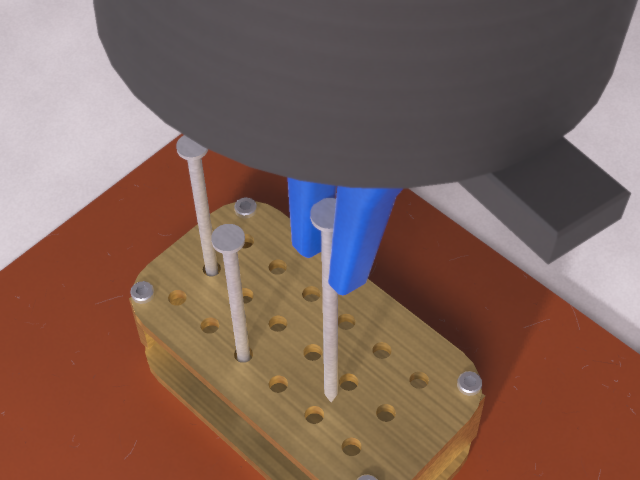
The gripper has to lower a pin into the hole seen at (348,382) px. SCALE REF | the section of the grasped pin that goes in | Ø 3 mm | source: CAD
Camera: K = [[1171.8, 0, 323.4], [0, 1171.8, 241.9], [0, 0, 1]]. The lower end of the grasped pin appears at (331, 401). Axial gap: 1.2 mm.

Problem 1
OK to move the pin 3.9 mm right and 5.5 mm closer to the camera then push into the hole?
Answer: Not yet. That move goes the wrong way. Move the pin 3.9 mm right and 5.5 mm farther from the camera. Then slide it straight in.
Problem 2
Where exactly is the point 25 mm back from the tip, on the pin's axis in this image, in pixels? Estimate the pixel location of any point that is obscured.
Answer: (330, 345)
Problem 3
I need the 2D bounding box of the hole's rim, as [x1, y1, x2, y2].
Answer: [339, 373, 358, 390]
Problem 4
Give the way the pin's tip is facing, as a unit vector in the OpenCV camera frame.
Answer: [0.01, 0.57, 0.82]
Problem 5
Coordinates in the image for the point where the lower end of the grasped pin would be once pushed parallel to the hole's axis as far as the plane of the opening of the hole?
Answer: (331, 403)
